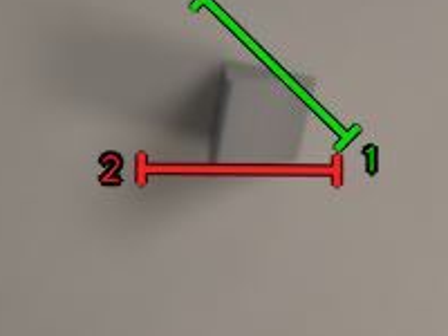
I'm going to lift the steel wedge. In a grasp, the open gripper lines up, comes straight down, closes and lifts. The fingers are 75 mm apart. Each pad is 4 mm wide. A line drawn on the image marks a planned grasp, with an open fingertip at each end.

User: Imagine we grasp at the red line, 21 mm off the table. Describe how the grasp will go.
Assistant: It slips out as the fingers close.
